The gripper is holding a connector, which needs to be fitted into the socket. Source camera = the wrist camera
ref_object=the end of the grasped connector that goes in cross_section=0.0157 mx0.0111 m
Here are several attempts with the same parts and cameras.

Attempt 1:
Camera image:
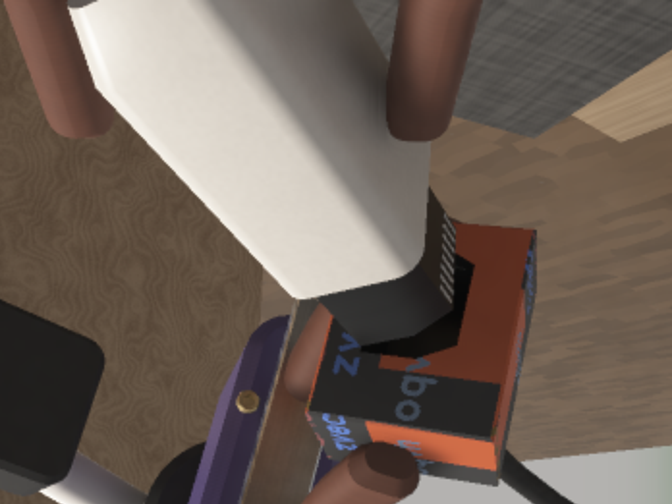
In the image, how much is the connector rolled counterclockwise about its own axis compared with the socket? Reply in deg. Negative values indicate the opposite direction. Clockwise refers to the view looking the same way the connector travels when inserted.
+10
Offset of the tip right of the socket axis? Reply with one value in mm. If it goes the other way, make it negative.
-0.7
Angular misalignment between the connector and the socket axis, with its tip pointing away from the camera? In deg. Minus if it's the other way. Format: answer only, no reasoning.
-8
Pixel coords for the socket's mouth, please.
[419, 299]

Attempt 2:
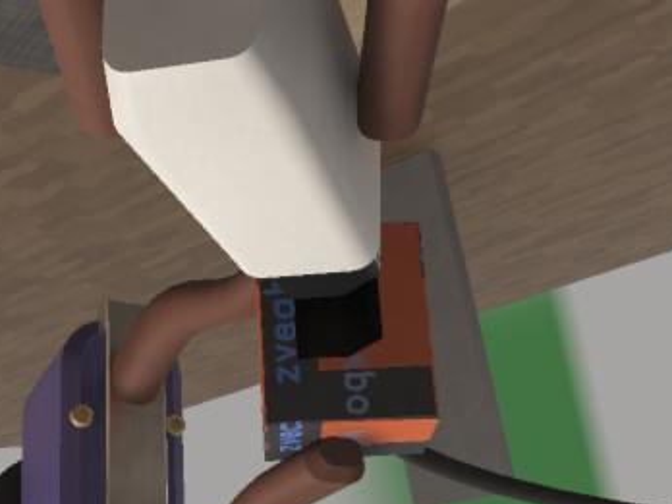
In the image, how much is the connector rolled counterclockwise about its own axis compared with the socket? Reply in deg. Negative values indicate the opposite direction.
-5
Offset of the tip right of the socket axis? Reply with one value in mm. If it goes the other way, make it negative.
-1.2
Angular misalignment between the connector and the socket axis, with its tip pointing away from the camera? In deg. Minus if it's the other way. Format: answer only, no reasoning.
+9
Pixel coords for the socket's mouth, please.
[336, 301]

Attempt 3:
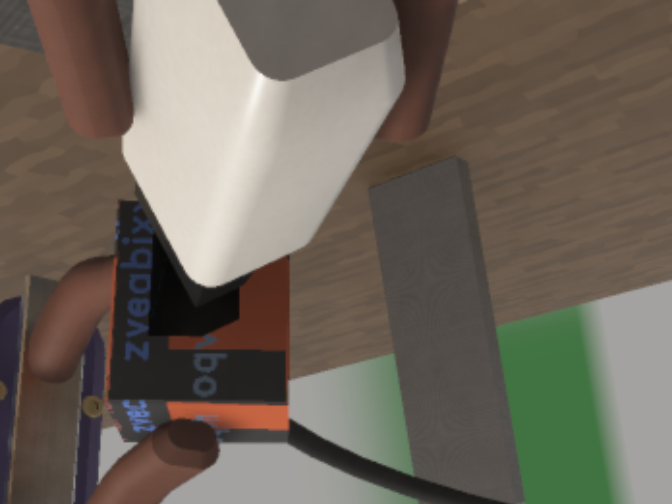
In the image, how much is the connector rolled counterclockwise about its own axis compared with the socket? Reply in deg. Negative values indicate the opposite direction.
+30
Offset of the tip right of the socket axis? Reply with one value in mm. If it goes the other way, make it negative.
+2.2
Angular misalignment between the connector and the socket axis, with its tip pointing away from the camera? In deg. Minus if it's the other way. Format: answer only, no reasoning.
+10
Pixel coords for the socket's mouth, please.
[195, 279]

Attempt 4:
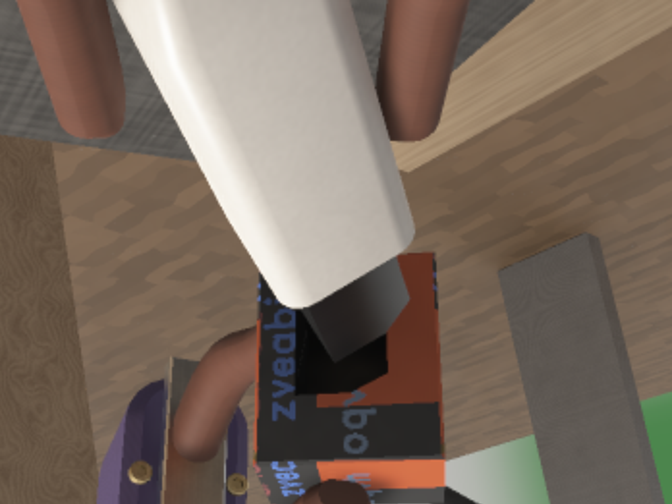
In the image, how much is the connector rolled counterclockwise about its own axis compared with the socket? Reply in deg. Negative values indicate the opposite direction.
+28
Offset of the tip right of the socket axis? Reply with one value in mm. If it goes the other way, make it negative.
+1.6
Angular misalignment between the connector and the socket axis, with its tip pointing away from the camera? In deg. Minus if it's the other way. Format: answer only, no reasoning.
-7
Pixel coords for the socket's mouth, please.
[340, 335]

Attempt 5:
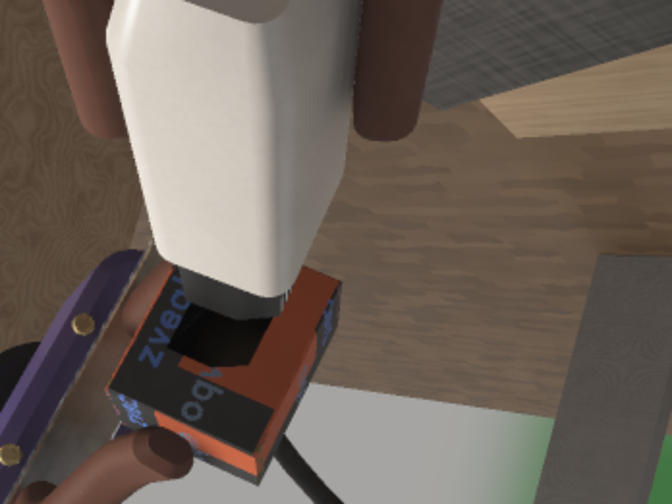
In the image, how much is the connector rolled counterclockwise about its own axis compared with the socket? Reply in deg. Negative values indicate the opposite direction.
+3
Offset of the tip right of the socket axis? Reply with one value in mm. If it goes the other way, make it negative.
+4.1
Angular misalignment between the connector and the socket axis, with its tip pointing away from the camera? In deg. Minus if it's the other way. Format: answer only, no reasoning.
-1
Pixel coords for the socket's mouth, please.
[228, 315]

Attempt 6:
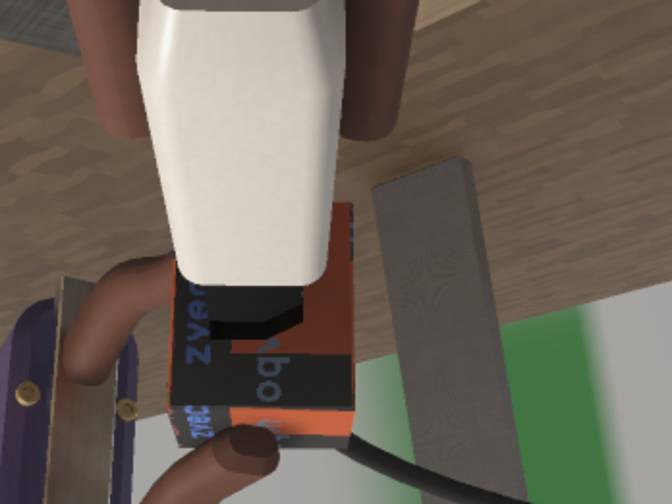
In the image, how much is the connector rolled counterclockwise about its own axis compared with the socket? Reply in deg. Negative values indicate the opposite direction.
0
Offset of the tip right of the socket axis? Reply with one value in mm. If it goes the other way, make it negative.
0.0
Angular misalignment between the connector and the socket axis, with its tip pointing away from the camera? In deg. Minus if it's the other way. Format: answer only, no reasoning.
0
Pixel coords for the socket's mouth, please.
[257, 281]

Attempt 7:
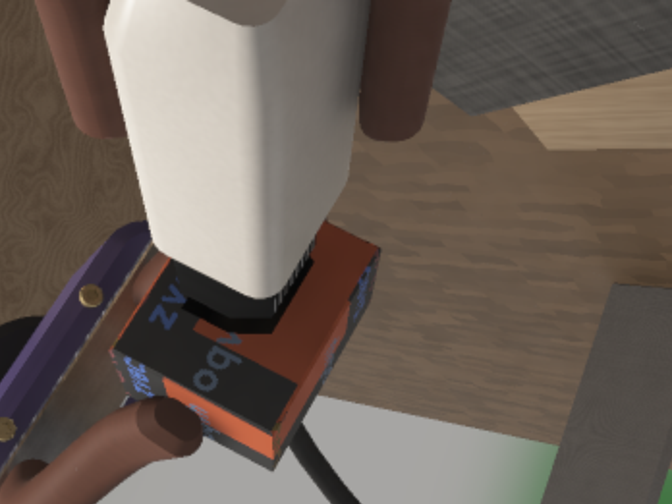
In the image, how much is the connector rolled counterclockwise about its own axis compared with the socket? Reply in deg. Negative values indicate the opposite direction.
0
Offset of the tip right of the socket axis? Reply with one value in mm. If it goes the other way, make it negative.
+0.1
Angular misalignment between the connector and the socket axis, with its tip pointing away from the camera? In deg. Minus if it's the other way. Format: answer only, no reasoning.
0
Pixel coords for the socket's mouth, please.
[253, 277]

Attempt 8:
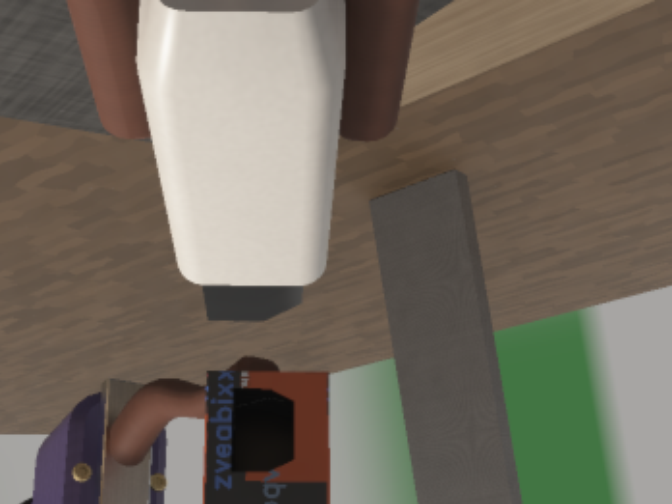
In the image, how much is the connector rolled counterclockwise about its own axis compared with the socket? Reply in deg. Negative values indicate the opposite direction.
0
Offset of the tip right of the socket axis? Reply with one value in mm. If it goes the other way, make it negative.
+0.2
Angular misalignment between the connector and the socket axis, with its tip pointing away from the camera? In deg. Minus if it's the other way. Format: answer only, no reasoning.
0
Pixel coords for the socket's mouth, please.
[263, 429]
